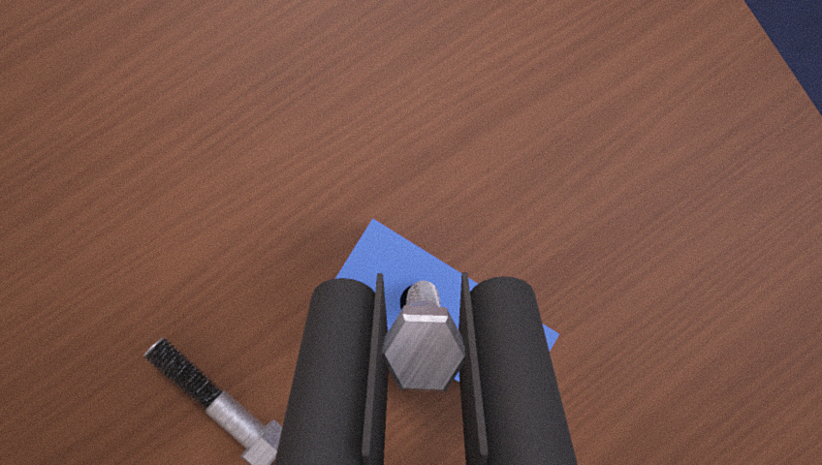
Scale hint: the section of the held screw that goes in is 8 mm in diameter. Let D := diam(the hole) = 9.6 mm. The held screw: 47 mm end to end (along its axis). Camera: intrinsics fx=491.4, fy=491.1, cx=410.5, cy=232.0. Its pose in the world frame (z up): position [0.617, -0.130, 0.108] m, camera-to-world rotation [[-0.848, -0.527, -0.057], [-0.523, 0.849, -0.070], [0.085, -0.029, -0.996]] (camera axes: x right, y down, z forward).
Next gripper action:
Swing the held screw's back end 6 degrees right and 6 degrees up in the image, pivoting on its tip. Move the held screw 1.2 mm left and 1.8 mm down in the image. Then push it straight in.
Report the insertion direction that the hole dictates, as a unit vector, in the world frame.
[0.00, 0.00, -1.00]
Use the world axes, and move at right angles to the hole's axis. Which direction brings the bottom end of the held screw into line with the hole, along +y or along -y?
+y
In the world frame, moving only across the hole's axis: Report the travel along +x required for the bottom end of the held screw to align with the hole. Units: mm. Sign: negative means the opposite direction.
0.0
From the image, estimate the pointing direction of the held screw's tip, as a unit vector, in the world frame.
[-0.04, -0.14, -0.99]
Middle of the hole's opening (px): (418,302)
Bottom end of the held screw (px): (423,295)
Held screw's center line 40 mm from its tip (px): (423,341)
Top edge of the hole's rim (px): (418,283)
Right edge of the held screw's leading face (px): (438,295)
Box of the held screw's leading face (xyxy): [408, 280, 438, 310]
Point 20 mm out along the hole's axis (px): (427,312)
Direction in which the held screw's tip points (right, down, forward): [0.02, -0.07, 1.00]
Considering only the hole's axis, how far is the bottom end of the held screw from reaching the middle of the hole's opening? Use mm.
Can't tell exactly when looking along the axis: roughly 0 to 8 mm. A side view would help.
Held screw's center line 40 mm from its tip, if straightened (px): (448,318)
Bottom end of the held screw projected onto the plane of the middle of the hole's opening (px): (422,295)
